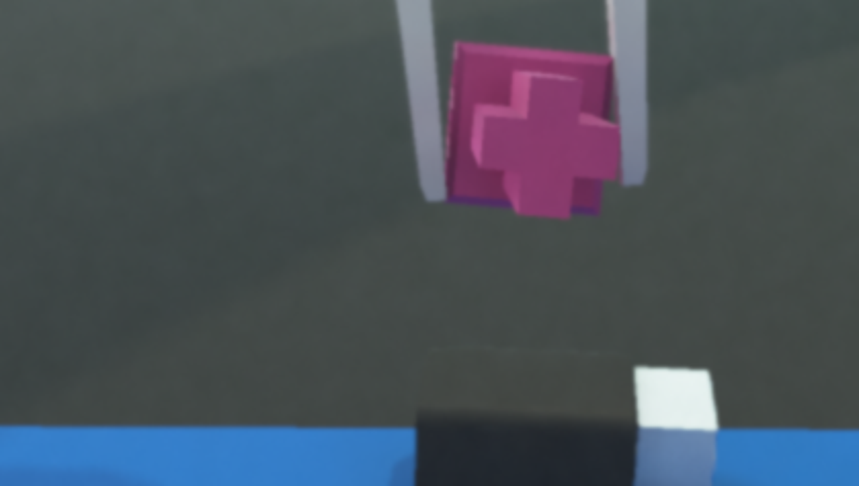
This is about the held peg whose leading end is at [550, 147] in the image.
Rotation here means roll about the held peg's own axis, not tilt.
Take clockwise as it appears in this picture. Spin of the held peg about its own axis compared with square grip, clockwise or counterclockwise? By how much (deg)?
Clockwise, 9.6°
